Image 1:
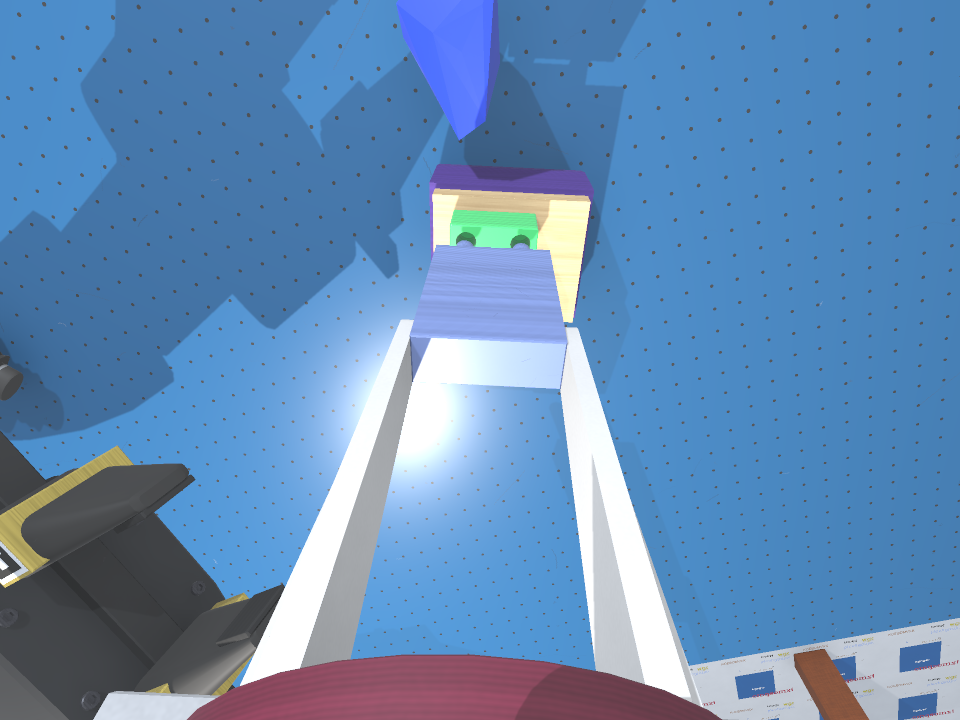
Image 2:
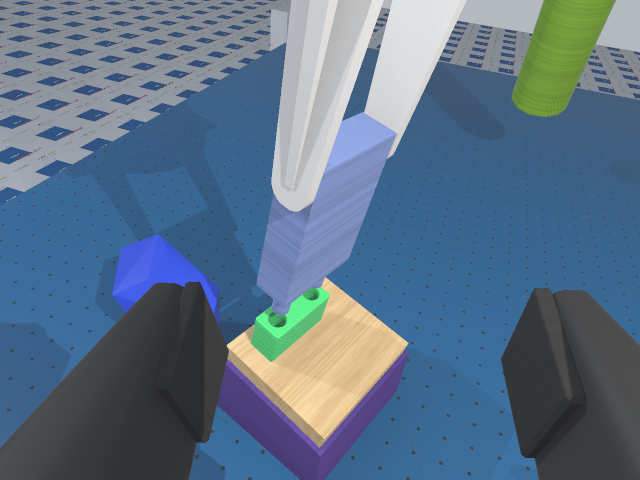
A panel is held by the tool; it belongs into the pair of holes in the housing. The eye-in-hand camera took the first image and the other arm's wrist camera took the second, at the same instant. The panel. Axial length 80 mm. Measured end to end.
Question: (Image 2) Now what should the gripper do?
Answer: It's lined up and straight, so push it straight in.
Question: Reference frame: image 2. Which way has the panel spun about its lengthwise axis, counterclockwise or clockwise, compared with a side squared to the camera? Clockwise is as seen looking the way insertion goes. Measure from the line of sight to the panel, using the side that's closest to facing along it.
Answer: clockwise
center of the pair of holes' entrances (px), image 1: (493, 243)
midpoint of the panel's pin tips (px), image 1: (492, 250)
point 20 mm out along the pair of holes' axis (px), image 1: (492, 262)
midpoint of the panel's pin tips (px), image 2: (297, 295)
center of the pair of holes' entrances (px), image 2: (294, 305)
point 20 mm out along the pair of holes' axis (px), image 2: (303, 276)
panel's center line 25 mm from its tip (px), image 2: (309, 256)
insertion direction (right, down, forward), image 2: [-0.22, 0.70, 0.68]
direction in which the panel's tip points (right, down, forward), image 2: [-0.22, 0.70, 0.68]
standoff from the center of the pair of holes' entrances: 7.6 mm
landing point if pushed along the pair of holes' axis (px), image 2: (294, 305)
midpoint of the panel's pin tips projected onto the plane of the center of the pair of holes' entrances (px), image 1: (493, 243)
